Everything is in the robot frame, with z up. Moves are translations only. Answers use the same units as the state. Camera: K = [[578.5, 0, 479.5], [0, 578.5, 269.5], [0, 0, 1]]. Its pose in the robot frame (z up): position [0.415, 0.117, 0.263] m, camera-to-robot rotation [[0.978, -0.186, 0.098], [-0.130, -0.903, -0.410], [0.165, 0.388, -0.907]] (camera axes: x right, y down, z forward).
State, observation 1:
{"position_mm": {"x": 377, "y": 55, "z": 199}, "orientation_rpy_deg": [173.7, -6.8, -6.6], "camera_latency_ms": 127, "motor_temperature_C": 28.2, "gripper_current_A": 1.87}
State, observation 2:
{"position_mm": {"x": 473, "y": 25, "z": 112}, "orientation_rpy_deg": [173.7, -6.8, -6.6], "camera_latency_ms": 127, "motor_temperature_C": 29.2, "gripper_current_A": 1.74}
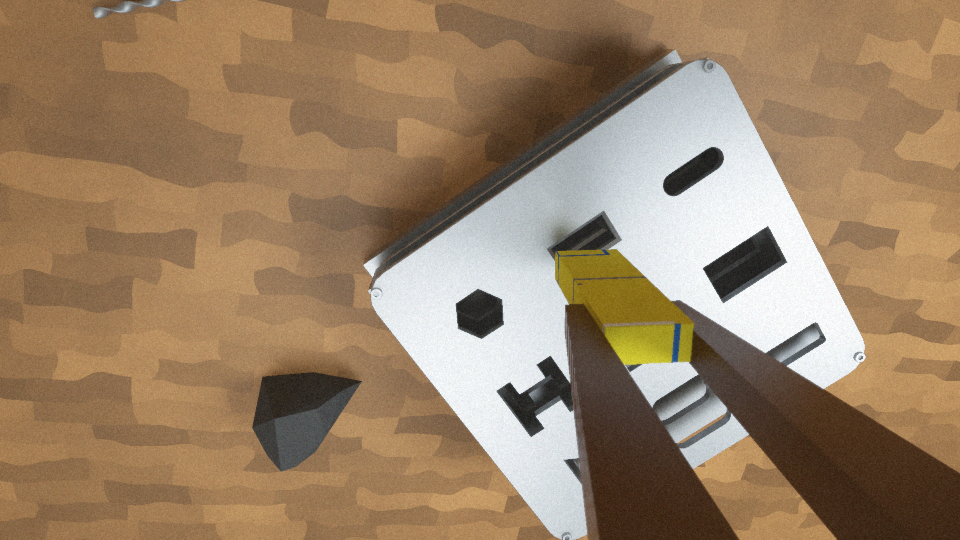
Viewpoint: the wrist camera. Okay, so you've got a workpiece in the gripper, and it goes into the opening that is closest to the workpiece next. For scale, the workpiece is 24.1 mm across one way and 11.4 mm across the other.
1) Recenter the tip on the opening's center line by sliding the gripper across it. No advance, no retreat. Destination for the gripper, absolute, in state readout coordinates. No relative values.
{"x": 476, "y": 30, "z": 112}
